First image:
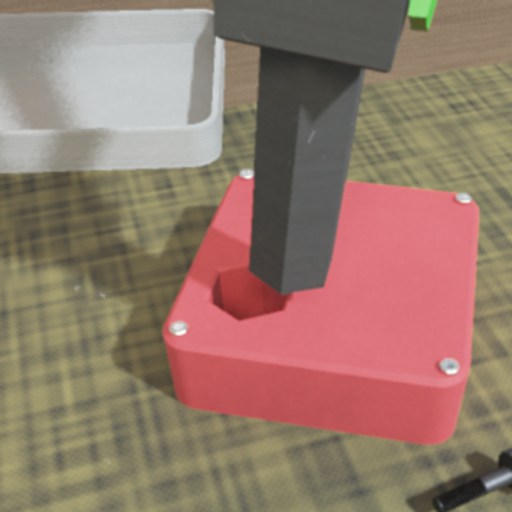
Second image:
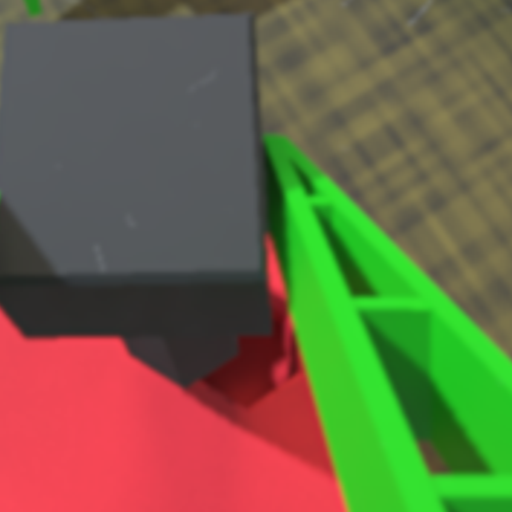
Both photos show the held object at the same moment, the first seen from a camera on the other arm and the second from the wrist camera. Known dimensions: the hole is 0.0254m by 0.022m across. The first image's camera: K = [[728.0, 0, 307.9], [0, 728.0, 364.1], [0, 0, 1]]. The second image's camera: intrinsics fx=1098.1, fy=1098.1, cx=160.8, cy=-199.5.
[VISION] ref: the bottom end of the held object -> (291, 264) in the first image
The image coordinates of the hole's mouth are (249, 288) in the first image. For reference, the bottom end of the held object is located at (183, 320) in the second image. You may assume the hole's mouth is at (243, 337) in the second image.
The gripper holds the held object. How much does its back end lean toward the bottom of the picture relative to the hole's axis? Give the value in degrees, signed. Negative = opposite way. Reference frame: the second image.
-1
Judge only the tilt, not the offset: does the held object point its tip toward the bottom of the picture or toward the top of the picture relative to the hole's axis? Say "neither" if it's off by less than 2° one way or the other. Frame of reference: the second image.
neither
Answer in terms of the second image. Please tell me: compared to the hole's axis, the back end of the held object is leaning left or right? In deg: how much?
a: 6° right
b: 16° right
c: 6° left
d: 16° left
c
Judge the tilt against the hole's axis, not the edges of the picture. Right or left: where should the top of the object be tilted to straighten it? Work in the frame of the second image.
right
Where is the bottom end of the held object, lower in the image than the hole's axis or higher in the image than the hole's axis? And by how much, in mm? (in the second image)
higher, 1 mm
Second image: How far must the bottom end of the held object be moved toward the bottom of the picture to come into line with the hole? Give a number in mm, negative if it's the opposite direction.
1
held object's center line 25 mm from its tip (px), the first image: (299, 189)
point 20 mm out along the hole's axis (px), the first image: (245, 233)
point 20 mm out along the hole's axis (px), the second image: (251, 316)
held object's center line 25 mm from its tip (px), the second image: (172, 287)
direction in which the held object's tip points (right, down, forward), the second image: [0.09, 0.61, 0.79]
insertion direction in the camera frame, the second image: [-0.02, 0.60, 0.80]
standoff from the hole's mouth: 12 mm
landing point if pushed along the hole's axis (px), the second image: (181, 333)
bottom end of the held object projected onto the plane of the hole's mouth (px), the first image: (292, 297)
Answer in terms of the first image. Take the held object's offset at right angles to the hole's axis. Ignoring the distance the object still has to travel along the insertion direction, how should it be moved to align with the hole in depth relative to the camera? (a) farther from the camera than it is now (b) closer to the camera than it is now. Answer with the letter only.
a
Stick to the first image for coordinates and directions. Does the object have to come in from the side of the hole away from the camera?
No
